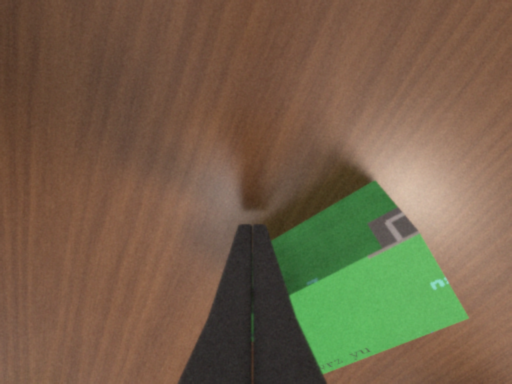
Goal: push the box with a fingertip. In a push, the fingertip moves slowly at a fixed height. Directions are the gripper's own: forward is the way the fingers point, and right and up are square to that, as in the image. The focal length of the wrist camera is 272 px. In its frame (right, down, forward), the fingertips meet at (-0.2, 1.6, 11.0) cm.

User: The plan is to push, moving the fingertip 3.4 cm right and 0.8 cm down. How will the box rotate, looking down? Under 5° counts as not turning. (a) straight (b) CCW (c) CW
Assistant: c

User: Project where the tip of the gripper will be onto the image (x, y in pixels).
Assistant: (332, 245)

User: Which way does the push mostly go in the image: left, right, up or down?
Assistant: right

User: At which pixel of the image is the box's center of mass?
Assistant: (337, 286)

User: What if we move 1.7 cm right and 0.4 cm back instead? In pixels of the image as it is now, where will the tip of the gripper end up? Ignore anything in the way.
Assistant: (295, 236)

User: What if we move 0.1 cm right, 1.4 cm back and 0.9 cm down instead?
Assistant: (255, 272)
